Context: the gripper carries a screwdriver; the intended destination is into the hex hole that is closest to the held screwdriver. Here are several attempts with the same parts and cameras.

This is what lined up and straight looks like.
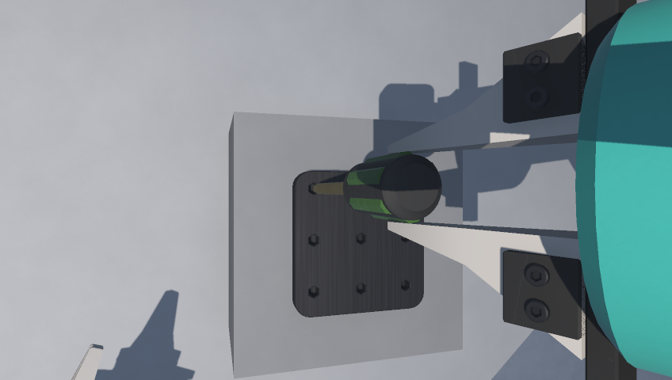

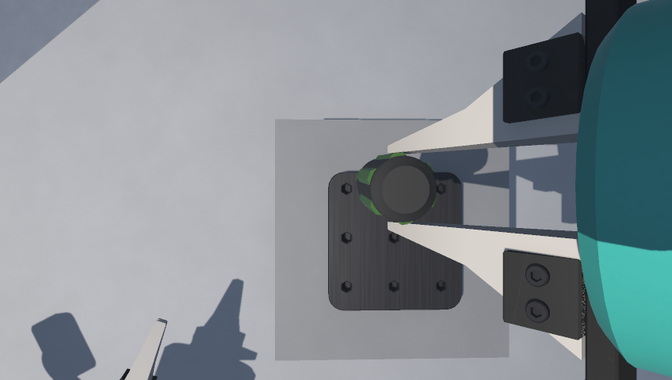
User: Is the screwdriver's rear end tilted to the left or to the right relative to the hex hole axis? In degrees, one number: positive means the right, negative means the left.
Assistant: 1.3

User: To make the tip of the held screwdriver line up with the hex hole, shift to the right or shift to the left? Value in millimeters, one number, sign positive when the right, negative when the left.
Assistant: -6.5

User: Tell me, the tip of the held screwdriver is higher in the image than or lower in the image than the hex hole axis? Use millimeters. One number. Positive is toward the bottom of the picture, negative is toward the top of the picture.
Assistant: -6.9

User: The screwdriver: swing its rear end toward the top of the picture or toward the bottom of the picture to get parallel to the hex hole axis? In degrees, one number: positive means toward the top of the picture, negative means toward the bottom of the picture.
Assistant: 3.6

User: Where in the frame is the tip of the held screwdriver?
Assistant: [359, 177]

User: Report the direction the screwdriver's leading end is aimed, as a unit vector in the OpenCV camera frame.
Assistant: [-0.06, -0.06, 1.00]

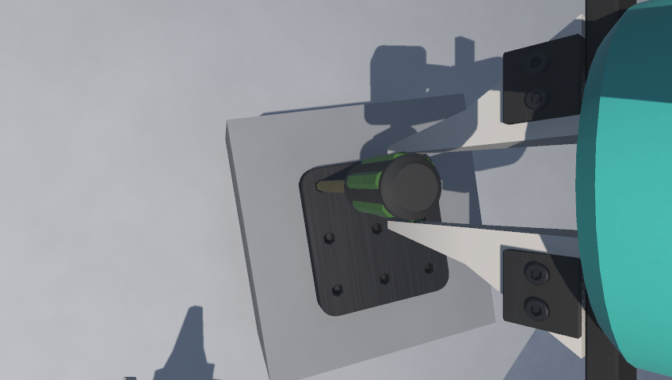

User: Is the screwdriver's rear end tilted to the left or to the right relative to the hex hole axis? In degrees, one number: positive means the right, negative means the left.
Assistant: -0.2

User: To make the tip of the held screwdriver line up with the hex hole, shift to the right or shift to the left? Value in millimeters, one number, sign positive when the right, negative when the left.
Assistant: 0.2

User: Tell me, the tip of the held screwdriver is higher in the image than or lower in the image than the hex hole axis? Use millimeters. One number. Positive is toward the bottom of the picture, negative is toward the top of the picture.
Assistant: 0.1

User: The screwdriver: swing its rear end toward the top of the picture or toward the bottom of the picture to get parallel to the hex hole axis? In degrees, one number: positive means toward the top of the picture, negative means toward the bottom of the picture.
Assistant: 0.6

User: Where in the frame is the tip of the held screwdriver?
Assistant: [321, 186]

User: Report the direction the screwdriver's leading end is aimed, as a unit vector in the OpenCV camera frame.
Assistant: [-0.27, -0.01, 0.96]

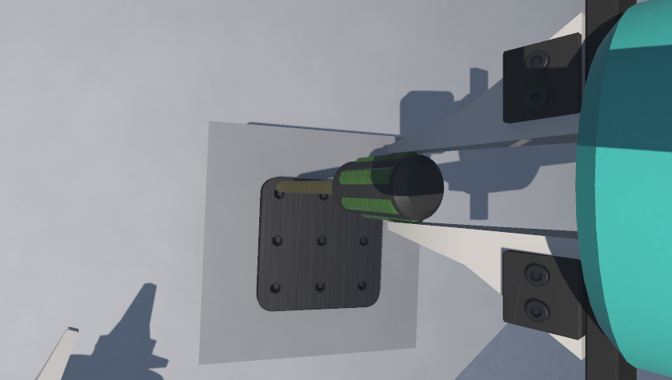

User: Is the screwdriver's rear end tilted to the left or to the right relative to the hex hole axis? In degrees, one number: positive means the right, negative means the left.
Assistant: 12.1

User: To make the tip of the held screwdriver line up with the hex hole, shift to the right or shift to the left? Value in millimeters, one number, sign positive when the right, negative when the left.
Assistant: 5.8

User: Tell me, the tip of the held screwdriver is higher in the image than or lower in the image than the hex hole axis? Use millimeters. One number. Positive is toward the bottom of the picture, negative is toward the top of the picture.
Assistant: -4.2

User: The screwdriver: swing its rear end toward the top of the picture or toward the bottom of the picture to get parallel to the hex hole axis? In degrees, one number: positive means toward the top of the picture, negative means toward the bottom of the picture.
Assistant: 0.5

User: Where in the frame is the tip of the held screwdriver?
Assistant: [280, 186]

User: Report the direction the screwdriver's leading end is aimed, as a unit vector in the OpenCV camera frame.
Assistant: [-0.48, -0.01, 0.88]

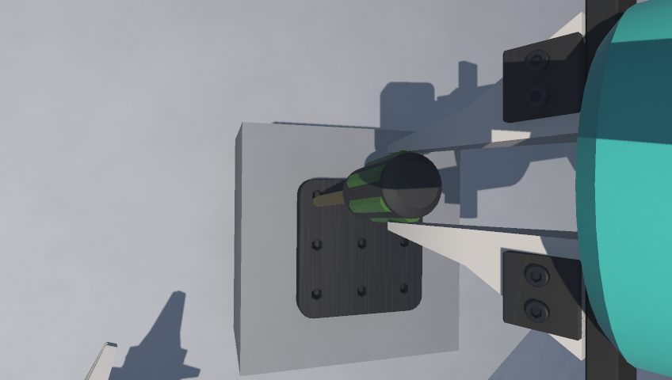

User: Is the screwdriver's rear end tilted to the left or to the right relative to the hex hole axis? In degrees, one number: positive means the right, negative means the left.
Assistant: 0.2

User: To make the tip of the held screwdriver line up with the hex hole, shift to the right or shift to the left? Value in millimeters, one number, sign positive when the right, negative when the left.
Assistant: 5.6

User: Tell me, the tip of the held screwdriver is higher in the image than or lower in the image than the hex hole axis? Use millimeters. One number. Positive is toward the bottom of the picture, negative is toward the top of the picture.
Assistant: 3.1

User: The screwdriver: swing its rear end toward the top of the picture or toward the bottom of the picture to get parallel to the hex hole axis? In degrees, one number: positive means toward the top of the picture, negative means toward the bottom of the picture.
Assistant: -3.9

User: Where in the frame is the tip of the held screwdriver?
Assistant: [317, 201]

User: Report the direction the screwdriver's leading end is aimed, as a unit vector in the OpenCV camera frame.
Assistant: [-0.29, 0.07, 0.96]

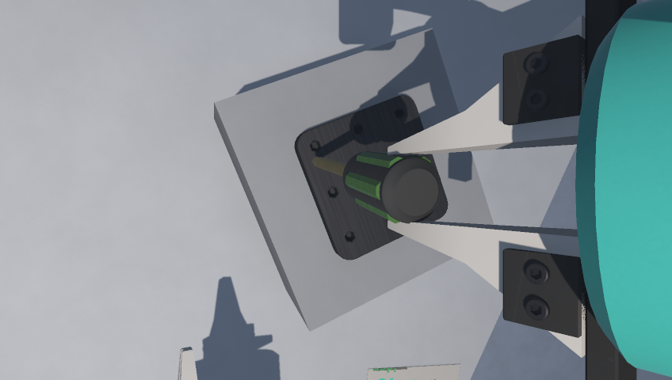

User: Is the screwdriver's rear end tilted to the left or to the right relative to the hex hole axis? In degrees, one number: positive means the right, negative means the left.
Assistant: 0.2

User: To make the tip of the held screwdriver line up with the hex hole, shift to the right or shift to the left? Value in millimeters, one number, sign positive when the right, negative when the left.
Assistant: 3.8

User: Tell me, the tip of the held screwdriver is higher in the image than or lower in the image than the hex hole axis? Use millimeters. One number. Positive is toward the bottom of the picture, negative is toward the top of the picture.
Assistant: 9.6

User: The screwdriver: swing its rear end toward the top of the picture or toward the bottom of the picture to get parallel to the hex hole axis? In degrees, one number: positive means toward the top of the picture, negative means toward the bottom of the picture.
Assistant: 4.4

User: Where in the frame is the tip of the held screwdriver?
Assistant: [316, 161]

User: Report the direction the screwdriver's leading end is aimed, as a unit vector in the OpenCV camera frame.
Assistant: [-0.29, -0.14, 0.95]
